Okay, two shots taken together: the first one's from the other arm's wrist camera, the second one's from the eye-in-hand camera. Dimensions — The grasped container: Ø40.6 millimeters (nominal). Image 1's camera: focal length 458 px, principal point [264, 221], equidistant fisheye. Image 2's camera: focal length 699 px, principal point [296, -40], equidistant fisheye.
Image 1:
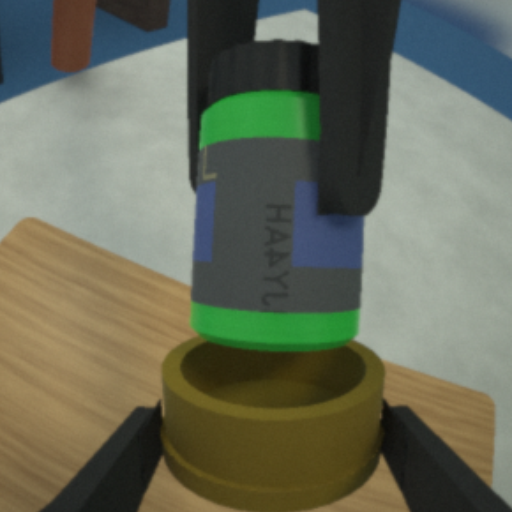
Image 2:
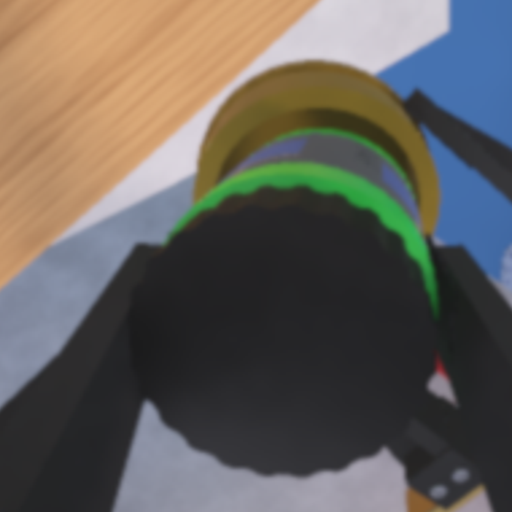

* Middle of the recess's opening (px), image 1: [273, 362]
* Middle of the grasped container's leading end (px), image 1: [274, 335]
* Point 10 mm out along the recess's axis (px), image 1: [274, 325]
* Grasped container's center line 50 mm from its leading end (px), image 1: [283, 132]
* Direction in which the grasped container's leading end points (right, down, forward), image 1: [-0.05, 1.00, -0.08]
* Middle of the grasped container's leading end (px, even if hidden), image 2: [320, 221]
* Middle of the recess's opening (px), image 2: [317, 206]
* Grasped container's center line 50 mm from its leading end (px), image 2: [292, 307]
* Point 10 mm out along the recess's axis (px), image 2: [318, 224]
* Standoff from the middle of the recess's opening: 0.007 m
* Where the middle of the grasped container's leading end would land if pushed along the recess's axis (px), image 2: [319, 208]
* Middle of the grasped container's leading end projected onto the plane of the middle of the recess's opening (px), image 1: [273, 363]
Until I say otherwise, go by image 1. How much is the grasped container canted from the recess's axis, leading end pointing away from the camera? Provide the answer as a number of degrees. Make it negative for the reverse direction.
-11
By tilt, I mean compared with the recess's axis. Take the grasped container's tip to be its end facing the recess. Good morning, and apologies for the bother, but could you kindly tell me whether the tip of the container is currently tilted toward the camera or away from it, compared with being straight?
Toward
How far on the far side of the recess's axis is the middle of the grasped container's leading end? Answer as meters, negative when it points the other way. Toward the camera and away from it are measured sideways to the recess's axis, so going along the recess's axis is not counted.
-0.001
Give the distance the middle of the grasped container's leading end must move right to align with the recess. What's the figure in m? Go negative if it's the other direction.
0.000
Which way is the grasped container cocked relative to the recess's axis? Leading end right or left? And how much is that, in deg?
Left, 2 deg
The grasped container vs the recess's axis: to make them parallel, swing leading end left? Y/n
No
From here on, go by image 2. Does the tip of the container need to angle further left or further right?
Further left
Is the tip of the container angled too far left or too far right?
Too far right
